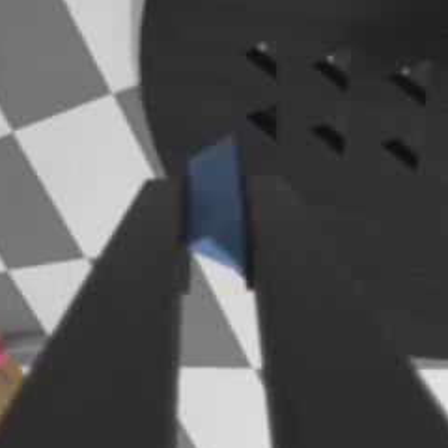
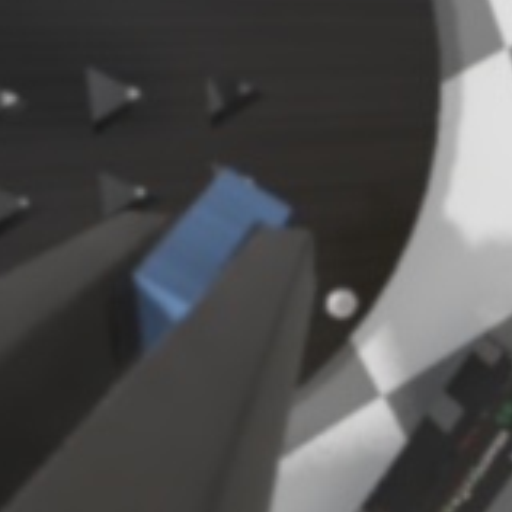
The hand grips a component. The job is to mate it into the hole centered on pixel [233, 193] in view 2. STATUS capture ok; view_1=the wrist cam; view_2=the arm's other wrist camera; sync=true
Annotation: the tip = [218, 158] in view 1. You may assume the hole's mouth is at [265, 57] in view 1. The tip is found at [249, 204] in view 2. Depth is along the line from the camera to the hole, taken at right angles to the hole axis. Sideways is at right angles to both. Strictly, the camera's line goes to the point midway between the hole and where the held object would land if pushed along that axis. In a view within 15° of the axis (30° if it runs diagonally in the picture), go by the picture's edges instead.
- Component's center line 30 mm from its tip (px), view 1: [222, 224]
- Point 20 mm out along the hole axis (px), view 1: [227, 83]
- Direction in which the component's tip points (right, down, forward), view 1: [-0.09, -0.46, 0.88]
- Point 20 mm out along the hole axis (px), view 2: [265, 225]
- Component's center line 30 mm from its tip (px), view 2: [186, 289]
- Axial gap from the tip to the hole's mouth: 37.9 mm
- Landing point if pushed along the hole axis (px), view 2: [188, 144]
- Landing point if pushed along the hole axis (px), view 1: [291, 97]

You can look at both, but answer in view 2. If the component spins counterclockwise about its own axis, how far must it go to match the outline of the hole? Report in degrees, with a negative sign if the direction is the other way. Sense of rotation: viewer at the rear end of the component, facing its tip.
0

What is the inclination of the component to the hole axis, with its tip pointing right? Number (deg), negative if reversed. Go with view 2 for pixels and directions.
32

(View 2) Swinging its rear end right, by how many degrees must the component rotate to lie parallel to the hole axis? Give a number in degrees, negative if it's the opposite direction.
32

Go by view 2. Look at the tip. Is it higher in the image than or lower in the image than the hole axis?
Higher

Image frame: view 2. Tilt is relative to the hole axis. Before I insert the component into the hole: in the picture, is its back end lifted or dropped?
Dropped

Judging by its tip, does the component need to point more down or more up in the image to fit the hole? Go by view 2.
down

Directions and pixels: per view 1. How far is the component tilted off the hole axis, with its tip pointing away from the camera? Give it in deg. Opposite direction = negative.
28

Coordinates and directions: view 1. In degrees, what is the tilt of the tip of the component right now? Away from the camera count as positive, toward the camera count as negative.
+28°
